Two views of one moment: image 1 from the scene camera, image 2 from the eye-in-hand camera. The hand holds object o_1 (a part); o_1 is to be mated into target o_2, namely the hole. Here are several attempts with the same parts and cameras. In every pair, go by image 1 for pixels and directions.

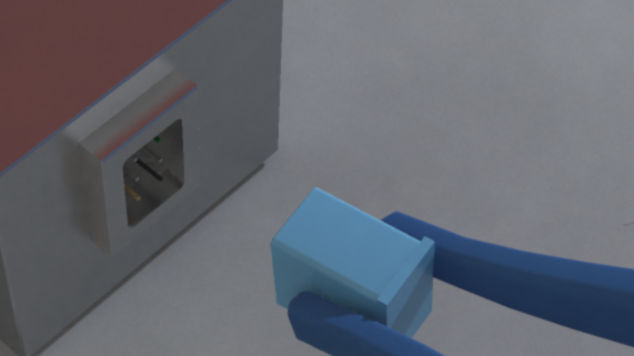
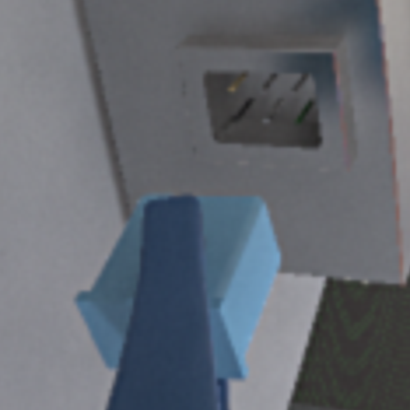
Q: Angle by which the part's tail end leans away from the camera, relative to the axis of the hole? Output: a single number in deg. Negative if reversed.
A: 0.9
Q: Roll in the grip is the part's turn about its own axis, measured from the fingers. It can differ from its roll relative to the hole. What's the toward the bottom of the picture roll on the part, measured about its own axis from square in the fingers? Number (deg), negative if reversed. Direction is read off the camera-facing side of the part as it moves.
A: 3.2
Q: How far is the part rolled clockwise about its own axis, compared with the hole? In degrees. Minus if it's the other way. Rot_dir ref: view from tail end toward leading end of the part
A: -3.0
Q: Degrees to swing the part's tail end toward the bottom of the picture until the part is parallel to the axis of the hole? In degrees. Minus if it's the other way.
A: 9.1

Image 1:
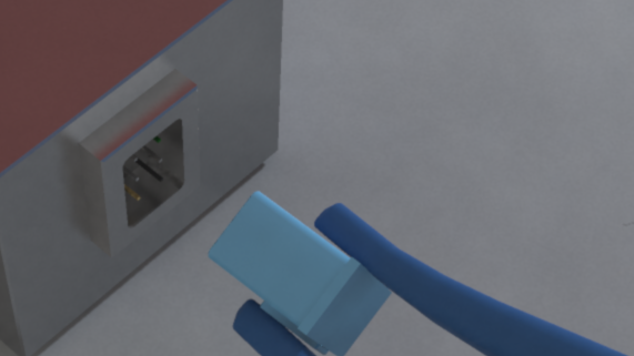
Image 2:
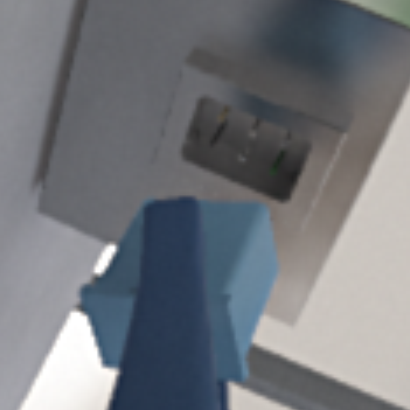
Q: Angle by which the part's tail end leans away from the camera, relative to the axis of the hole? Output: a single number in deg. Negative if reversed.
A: -0.7
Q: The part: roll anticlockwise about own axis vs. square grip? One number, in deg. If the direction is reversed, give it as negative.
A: 0.1
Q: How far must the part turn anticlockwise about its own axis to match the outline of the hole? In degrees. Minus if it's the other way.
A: -26.6
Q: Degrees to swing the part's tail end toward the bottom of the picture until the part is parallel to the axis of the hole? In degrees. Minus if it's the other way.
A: 1.3

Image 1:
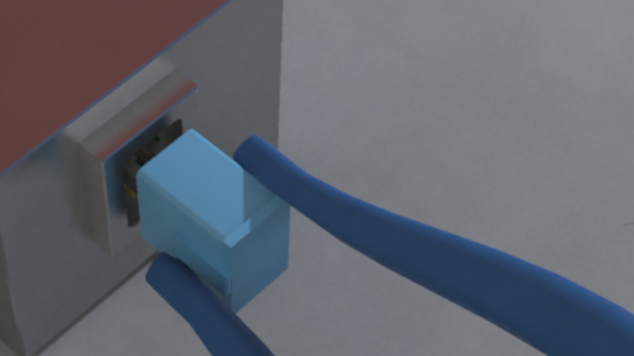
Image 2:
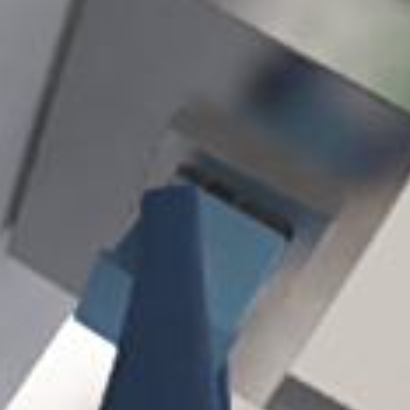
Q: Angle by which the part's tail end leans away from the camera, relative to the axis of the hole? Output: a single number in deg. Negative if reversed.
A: -0.3
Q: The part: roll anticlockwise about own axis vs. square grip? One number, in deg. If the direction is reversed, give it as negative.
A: -30.4
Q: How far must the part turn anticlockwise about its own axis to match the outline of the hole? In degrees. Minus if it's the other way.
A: 0.0
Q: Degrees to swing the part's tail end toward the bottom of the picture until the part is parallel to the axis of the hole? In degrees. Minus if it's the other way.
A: 0.0

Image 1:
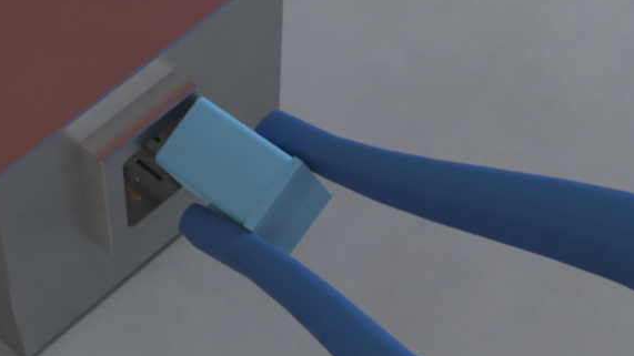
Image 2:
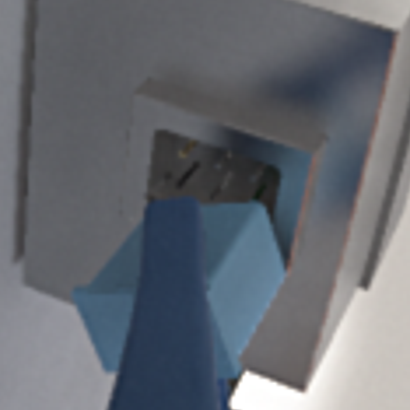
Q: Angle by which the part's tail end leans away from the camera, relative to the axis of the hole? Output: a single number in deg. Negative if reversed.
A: 1.5
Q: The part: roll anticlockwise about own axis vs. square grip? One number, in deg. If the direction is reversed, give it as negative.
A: 8.8
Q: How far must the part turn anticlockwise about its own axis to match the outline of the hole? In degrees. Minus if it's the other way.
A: -25.5
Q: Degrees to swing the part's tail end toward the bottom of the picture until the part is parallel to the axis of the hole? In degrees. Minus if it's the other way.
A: 2.7

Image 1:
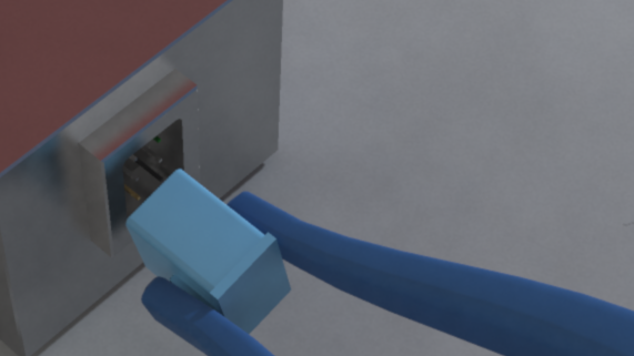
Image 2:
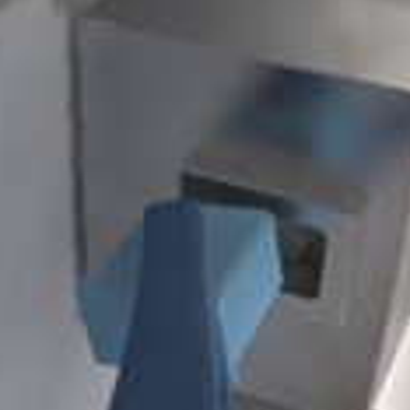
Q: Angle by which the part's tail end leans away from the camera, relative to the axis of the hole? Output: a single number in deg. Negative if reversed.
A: 0.0
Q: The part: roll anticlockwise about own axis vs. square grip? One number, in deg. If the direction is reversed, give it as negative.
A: 0.0
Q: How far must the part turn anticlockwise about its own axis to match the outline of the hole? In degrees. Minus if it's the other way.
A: -12.3
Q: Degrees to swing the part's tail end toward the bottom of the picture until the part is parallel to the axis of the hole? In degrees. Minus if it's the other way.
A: 0.0
